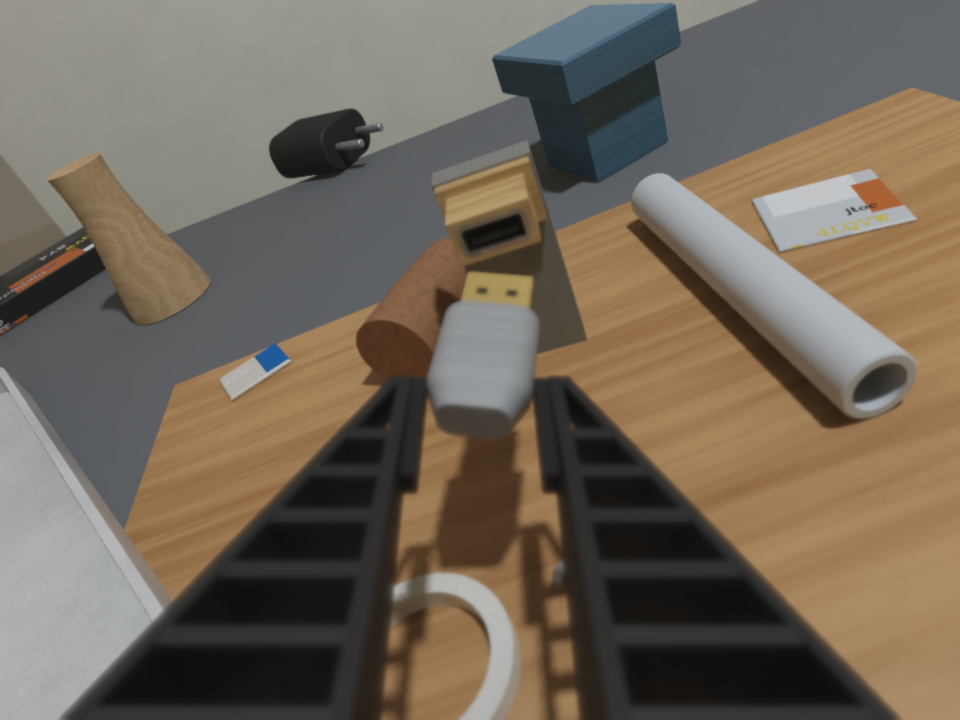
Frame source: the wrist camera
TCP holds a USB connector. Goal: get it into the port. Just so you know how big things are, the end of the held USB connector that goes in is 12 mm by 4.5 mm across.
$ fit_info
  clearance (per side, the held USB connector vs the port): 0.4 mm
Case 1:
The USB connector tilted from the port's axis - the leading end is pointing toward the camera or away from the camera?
toward
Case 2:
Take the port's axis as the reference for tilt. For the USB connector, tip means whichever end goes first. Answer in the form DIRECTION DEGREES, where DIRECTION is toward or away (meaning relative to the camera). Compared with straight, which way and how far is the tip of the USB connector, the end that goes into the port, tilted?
toward 5
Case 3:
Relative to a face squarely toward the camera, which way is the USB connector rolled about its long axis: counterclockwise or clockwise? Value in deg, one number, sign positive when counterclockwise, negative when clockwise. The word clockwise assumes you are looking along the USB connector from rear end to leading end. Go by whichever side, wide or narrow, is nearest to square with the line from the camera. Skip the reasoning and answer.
8
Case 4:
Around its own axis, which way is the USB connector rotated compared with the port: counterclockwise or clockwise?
clockwise
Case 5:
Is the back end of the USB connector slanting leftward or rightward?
It slants leftward.
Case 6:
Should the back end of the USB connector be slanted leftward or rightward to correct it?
It should be slanted rightward.
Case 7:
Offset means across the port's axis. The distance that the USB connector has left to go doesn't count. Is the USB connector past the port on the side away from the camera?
Yes
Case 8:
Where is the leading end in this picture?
(500, 283)
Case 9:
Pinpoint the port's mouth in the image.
(493, 233)
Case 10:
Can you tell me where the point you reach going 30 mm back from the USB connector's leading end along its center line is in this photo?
(477, 398)
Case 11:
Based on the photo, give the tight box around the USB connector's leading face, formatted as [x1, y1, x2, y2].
[468, 270, 533, 295]
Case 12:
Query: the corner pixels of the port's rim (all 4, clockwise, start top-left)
(460, 232), (519, 212), (527, 234), (468, 253)
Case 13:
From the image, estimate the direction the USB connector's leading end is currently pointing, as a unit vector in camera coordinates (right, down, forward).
[0.14, -0.67, 0.73]
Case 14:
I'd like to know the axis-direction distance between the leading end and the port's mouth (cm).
1.67 cm
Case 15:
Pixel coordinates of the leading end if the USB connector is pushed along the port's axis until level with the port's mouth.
(496, 241)
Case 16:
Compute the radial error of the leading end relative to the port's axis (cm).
0.20 cm
